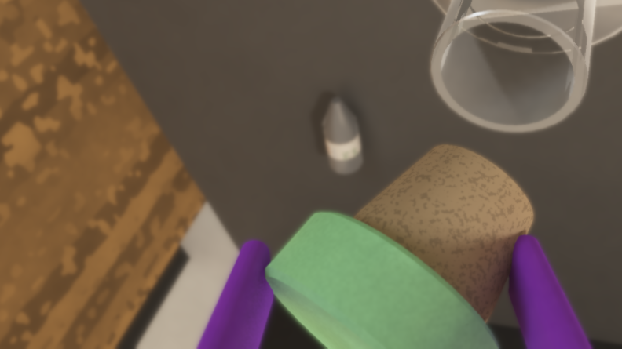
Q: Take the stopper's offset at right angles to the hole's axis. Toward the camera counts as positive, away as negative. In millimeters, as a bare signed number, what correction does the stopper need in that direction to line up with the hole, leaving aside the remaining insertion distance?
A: 1.5

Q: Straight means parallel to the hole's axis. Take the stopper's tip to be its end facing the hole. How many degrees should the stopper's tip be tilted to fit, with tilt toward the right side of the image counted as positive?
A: -21°

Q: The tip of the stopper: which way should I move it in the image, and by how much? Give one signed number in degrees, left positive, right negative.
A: 21°

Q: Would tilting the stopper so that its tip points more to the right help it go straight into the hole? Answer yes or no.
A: no

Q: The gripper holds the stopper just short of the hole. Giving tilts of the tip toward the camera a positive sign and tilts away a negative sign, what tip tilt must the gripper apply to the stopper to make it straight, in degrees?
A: -12°
